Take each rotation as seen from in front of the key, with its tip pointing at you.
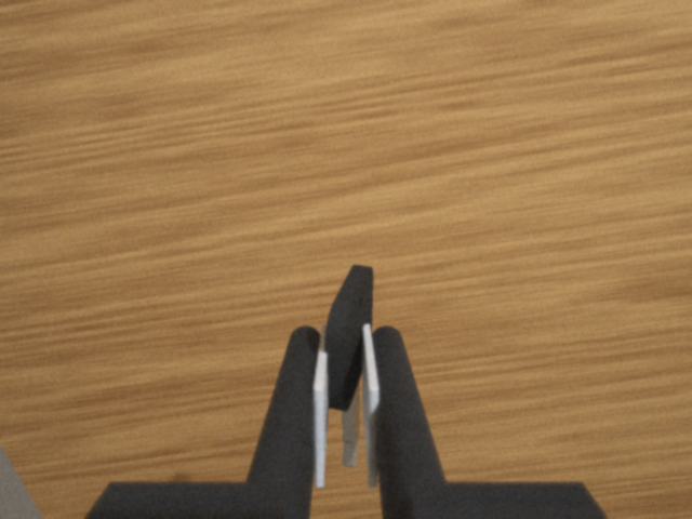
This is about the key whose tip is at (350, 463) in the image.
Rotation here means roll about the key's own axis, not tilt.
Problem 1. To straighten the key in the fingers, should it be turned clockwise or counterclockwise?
Clockwise
